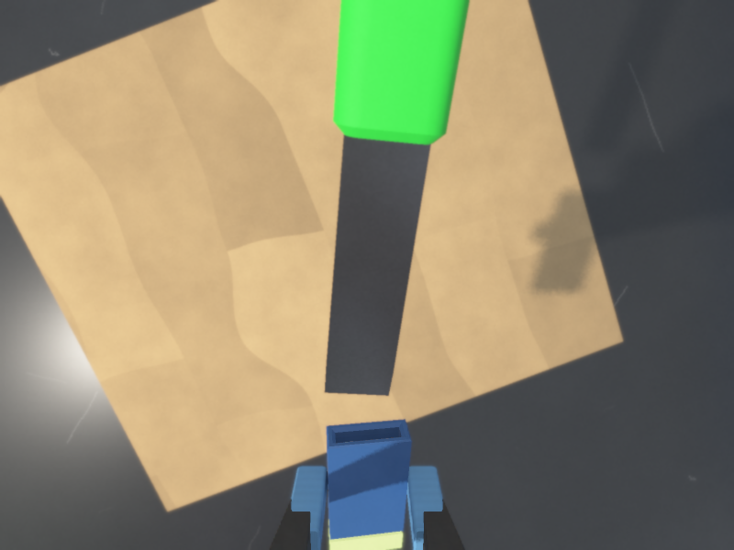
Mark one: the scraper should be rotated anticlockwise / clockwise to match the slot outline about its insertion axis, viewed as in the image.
anticlockwise
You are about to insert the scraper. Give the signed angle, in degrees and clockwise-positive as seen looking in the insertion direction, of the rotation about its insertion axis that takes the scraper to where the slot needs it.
-5°
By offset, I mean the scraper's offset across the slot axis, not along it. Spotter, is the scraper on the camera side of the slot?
Yes
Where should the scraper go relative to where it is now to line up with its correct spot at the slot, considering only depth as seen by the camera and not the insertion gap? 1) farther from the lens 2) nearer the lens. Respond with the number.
1
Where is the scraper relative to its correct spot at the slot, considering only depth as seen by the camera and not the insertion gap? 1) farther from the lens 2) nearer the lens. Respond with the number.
2
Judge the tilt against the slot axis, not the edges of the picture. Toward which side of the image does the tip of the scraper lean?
Left
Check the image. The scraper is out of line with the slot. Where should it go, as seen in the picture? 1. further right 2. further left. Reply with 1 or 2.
1
